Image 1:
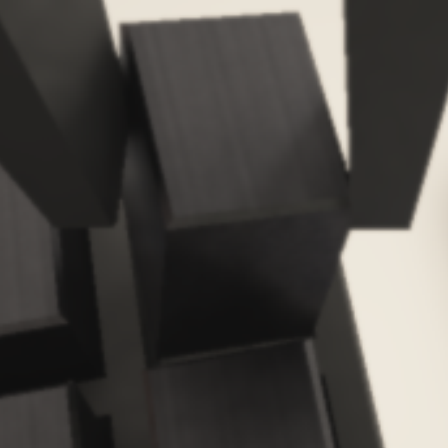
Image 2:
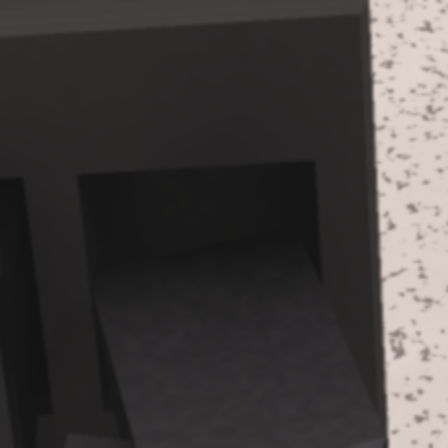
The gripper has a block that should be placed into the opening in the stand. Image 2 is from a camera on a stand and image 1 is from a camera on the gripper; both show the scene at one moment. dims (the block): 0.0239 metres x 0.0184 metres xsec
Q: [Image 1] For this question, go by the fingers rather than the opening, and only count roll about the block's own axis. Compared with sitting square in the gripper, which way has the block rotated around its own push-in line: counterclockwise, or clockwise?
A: It has rotated counterclockwise, by 16 degrees.
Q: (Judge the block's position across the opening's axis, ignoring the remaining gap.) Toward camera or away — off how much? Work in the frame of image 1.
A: 2.9 mm toward the camera.
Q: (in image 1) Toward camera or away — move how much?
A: 2.9 mm away from the camera.
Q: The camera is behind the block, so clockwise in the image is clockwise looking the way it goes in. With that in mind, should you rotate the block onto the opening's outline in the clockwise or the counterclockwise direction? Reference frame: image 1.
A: Rotate it in the clockwise direction.
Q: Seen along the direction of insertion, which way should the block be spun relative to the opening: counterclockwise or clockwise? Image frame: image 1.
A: It should be spun clockwise.
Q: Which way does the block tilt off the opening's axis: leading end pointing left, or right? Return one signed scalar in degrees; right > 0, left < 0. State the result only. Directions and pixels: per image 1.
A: -12
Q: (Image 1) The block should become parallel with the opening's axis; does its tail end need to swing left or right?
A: left
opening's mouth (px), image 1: (216, 262)
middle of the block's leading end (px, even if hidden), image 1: (213, 262)
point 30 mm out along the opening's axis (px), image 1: (177, 112)
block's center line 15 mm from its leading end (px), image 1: (224, 193)
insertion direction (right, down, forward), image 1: [0.00, 0.41, 0.91]
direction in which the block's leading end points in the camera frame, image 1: [-0.21, 0.41, 0.89]
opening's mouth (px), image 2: (206, 290)
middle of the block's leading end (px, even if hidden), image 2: (207, 350)
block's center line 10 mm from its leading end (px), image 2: (232, 423)
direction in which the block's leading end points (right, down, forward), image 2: [-0.16, -0.48, 0.86]
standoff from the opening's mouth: 4.9 mm
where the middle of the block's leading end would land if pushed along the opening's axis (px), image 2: (207, 317)
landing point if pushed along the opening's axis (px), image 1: (218, 282)
